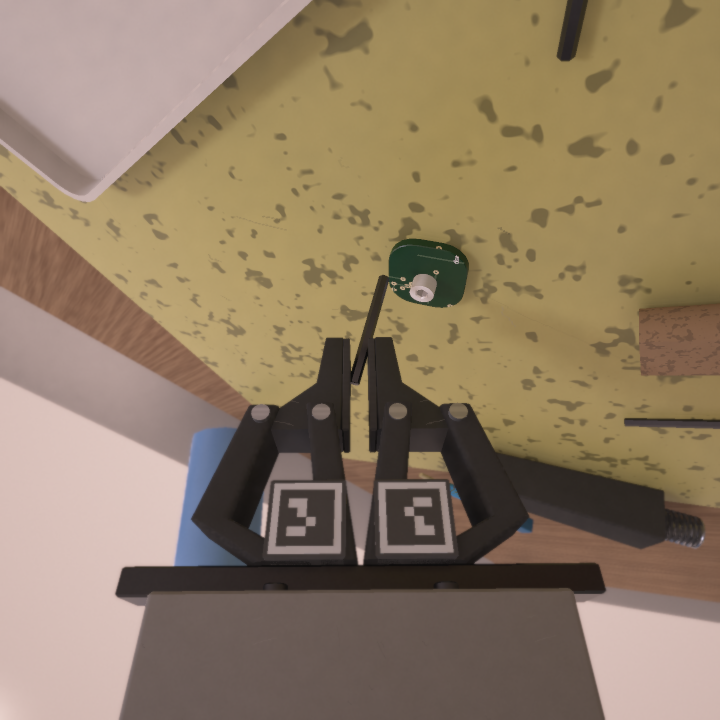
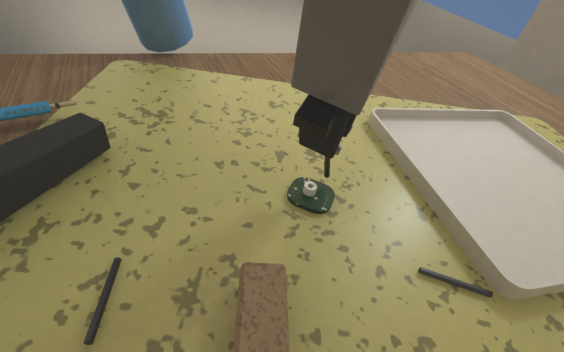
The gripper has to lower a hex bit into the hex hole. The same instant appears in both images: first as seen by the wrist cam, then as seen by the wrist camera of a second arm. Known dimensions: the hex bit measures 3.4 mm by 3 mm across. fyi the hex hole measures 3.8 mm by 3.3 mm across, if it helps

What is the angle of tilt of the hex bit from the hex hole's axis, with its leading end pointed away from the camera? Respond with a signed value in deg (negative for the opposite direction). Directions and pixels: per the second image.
-1
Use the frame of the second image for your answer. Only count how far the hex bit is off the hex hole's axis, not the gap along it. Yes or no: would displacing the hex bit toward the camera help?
Yes
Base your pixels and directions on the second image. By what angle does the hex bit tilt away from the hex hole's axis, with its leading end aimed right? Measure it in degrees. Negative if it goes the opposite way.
13
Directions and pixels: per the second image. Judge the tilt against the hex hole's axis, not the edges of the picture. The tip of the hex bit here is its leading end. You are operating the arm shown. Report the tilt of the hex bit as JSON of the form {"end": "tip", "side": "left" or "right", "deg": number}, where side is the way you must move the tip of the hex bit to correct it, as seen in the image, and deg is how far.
{"end": "tip", "side": "left", "deg": 13}
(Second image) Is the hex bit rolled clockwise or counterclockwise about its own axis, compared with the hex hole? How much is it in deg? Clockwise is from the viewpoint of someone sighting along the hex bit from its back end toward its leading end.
Hard to tell from this view: somewhere between 10 degrees counterclockwise and 43 degrees counterclockwise. A closer look or another angle would help.
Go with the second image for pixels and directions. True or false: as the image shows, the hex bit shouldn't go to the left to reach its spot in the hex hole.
False
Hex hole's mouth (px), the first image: (421, 294)
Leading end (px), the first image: (384, 277)
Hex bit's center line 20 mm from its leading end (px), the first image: (367, 335)
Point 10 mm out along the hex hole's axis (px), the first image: (414, 318)
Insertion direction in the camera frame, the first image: [0.29, -0.82, 0.49]
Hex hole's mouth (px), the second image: (310, 185)
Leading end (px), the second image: (326, 176)
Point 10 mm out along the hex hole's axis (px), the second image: (314, 173)
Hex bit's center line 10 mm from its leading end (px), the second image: (327, 163)
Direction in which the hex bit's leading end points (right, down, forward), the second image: [0.06, 0.80, 0.60]
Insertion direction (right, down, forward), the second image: [-0.14, 0.74, 0.66]
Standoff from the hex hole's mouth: 1.4 mm
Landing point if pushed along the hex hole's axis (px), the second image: (326, 178)
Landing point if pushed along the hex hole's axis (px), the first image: (385, 273)
